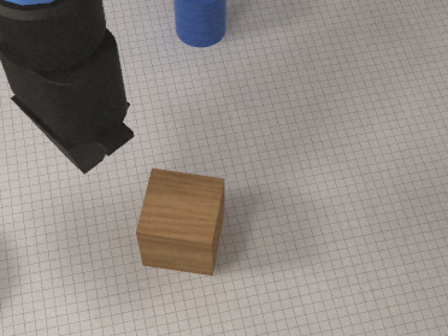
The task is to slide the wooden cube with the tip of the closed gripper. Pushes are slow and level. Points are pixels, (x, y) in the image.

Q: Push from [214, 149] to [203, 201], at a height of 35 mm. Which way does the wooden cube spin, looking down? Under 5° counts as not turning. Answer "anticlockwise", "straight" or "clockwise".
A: clockwise
